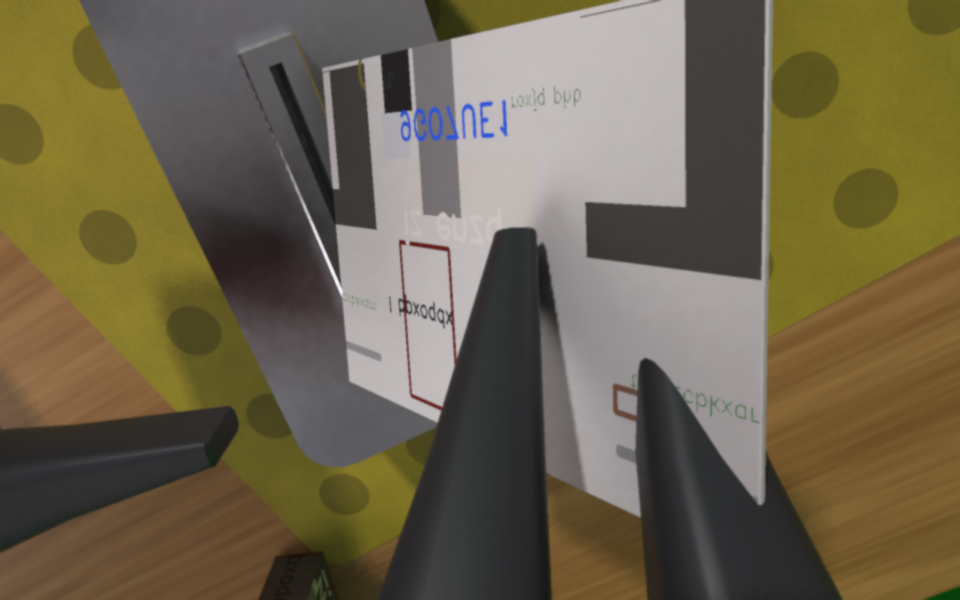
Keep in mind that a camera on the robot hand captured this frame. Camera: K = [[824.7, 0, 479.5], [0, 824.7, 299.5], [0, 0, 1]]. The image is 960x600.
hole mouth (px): [333, 205]
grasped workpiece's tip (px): [338, 230]
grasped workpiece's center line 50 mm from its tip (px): [516, 255]
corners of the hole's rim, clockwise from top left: [268, 66], [281, 62], [390, 327], [379, 332]
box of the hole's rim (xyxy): [268, 62, 390, 332]
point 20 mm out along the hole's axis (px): [348, 228]
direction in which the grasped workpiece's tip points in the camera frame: [-0.58, -0.13, 0.81]
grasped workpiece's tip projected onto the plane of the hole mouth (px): [326, 209]
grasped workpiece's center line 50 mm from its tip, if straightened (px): [393, 325]
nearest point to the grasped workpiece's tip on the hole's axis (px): [346, 226]

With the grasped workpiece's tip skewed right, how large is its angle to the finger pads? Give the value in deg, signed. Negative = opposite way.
-36

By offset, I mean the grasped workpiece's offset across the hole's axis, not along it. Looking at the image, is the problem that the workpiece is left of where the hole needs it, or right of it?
It's left of it.

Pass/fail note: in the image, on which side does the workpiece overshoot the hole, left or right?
Left

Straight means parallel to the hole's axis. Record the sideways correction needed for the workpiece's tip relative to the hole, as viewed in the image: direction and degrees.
Right, 19°

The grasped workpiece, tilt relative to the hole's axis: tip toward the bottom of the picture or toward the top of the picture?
down

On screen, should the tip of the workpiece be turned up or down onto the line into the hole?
up

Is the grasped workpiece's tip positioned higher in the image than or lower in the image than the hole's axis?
lower

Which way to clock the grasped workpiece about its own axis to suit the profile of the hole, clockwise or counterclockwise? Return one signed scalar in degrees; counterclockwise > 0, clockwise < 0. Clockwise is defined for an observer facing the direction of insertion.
19
